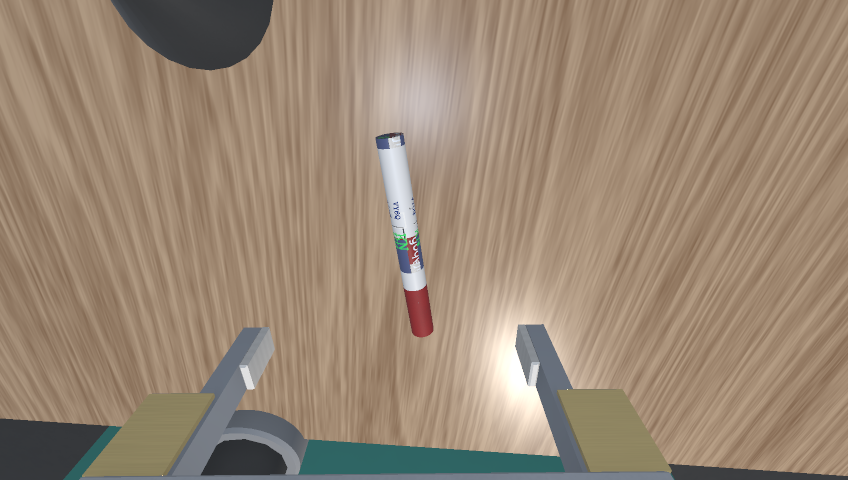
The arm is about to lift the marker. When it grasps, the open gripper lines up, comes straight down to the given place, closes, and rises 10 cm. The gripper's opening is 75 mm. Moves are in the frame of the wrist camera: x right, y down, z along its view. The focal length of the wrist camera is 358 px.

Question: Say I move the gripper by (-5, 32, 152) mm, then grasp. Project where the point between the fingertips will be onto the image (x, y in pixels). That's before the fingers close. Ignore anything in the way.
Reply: (405, 323)

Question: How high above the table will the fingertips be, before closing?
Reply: 6 mm

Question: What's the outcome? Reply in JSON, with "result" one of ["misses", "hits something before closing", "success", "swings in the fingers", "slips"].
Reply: {"result": "success"}

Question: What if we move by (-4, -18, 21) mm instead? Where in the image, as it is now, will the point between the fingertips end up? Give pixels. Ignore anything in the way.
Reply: (388, 271)

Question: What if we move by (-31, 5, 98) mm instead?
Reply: (355, 298)
